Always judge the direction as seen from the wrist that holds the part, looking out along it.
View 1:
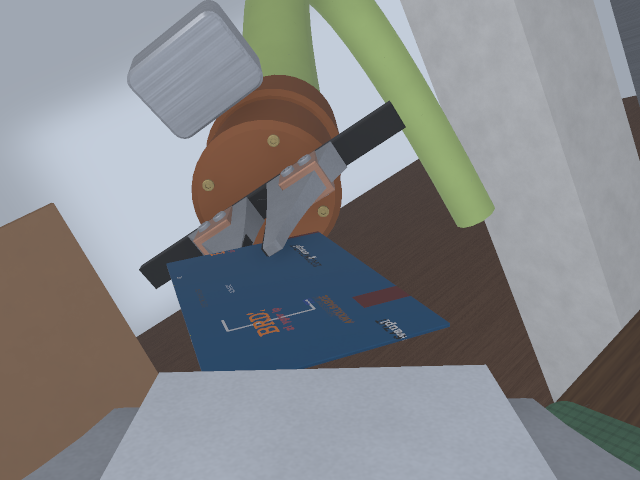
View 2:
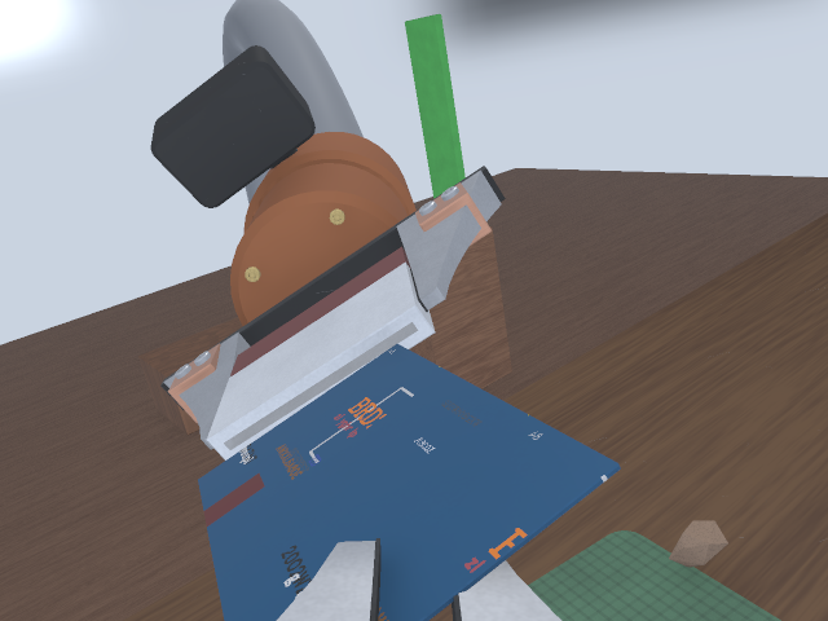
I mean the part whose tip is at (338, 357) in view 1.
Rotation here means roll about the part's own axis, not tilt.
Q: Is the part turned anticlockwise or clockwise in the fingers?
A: anticlockwise
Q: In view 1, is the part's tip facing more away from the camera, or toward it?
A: toward
